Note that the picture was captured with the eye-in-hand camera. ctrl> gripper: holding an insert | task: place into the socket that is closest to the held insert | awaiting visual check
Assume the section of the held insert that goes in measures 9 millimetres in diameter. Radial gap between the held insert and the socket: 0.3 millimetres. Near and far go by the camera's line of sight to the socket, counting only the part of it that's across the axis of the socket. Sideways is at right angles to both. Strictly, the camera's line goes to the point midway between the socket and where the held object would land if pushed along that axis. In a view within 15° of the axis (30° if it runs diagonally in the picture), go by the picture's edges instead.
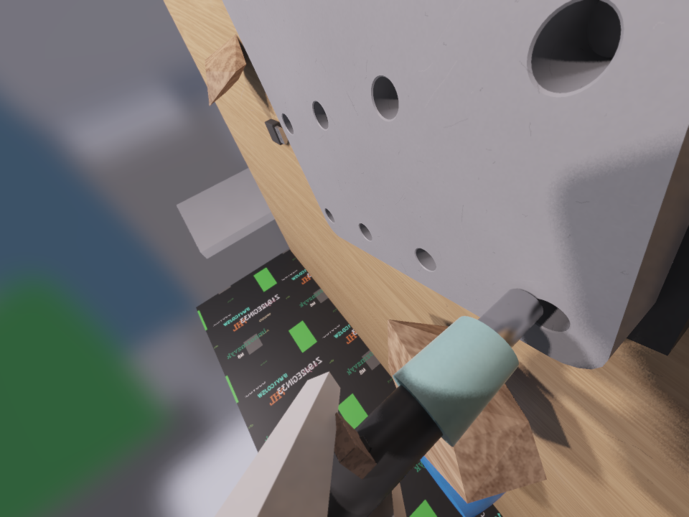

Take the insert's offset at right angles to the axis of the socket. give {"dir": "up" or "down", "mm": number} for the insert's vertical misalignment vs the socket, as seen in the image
{"dir": "up", "mm": 5.0}

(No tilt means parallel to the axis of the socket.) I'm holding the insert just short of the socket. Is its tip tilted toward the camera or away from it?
Toward the camera.

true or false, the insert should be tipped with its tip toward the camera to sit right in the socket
false
